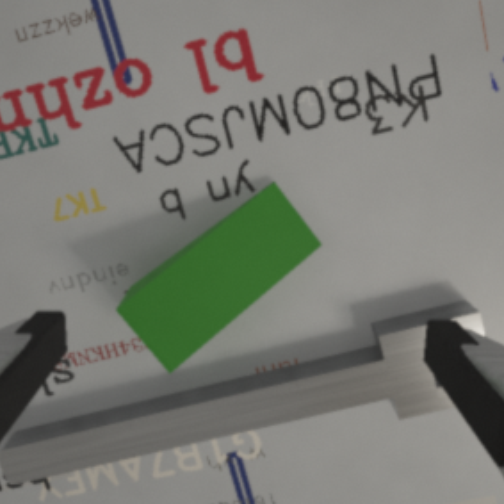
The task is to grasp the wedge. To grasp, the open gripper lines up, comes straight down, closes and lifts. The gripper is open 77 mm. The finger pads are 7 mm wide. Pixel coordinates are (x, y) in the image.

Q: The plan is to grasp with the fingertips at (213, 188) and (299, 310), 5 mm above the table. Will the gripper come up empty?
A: No
